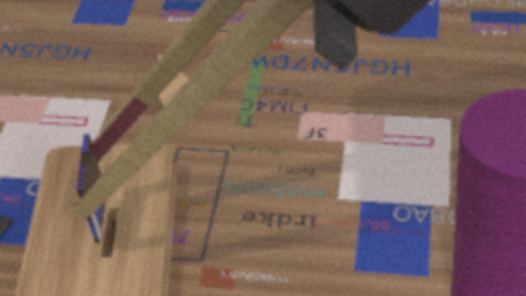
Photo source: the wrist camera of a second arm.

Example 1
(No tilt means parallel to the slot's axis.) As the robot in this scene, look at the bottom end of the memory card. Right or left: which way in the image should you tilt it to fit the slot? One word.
left

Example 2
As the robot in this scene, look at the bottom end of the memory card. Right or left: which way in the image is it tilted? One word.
right

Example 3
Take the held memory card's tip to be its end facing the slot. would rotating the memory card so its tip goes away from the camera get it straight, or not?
no

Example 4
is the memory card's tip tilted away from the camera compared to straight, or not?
yes

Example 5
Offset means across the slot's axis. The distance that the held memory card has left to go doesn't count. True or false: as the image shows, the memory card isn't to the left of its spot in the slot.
False

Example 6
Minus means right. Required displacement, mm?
-1.8 mm
